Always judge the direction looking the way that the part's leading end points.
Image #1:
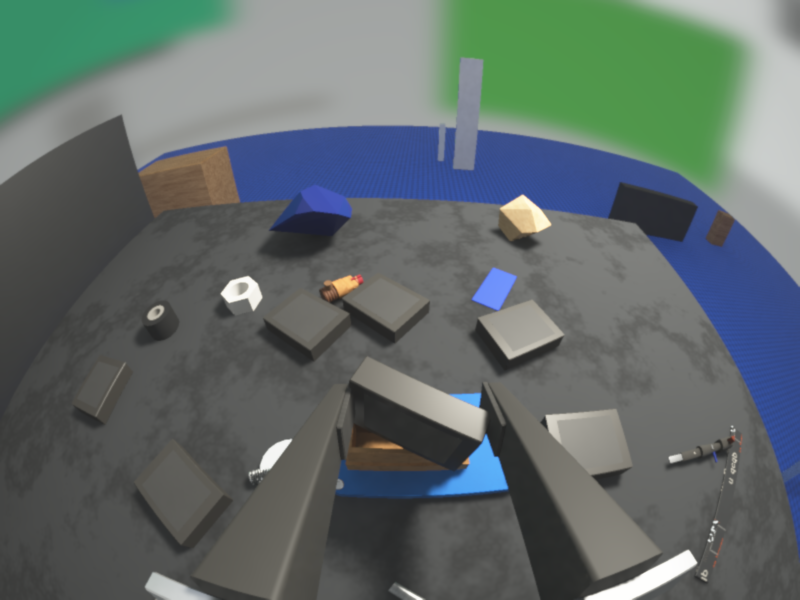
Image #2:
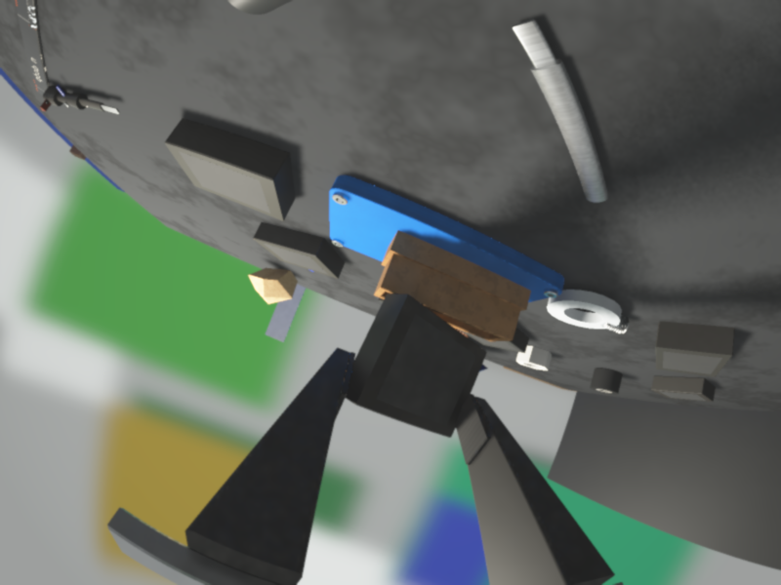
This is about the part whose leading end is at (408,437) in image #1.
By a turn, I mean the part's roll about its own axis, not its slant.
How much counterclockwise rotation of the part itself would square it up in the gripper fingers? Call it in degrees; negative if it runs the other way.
+27

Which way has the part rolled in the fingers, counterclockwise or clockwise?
clockwise
